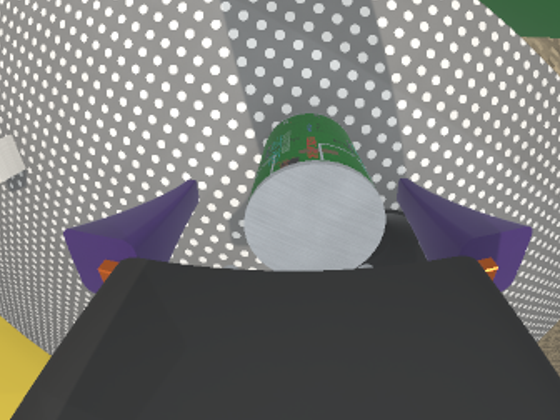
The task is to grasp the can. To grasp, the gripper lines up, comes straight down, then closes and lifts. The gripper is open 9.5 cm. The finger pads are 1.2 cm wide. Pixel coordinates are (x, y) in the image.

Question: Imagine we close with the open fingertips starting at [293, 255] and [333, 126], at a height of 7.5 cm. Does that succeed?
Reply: Yes
